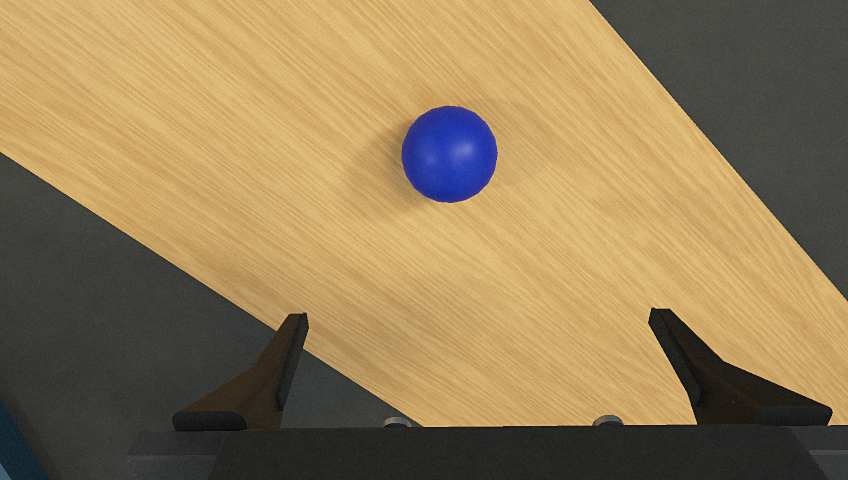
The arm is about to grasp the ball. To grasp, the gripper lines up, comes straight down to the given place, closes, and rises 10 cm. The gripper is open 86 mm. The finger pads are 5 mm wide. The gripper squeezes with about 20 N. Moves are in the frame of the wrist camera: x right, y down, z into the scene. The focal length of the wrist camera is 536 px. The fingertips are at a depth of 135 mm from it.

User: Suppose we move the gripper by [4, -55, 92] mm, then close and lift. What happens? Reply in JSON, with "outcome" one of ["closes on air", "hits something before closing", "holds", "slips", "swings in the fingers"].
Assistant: {"outcome": "holds"}
